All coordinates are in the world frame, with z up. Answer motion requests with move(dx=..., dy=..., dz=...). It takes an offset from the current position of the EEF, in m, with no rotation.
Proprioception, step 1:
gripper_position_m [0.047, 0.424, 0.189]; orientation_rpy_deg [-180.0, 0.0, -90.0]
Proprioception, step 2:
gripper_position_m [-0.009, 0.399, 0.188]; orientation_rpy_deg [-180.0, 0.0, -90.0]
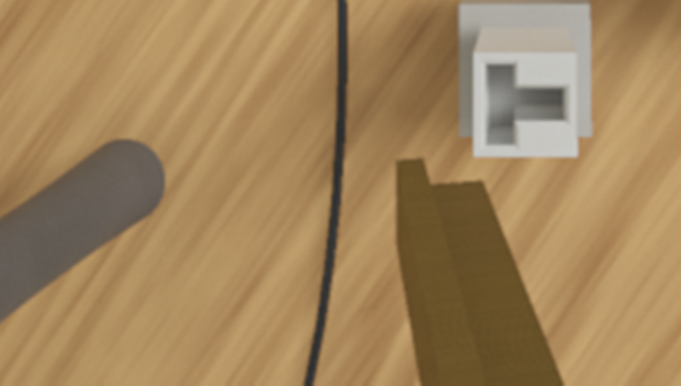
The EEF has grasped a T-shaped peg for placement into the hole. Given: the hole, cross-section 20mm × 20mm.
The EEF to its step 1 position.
move(dx=0.056, dy=0.025, dz=0.001)
